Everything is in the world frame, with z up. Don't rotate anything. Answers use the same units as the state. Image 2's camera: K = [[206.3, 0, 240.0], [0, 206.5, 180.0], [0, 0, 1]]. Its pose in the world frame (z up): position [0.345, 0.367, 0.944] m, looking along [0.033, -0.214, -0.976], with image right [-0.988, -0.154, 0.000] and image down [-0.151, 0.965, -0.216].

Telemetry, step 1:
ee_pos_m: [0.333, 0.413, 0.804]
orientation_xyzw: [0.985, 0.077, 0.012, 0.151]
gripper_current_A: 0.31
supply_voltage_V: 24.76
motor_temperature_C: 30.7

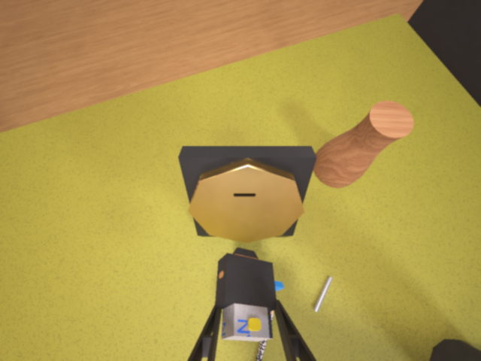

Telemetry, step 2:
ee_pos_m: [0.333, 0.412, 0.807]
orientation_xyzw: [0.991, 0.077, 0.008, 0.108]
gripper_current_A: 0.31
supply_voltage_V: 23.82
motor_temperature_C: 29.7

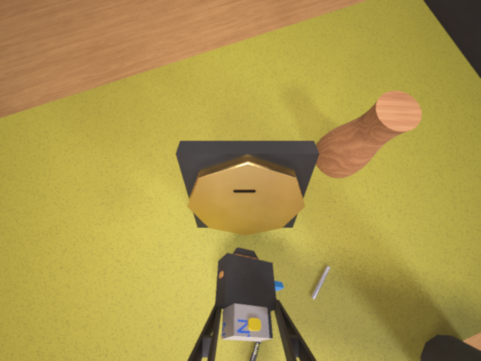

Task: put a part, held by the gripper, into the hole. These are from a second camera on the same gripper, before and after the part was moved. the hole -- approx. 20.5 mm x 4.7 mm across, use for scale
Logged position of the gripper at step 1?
[0.333, 0.413, 0.804]
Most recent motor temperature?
29.7 C
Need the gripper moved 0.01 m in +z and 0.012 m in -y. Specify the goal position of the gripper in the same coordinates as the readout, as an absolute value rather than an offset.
[0.333, 0.400, 0.817]
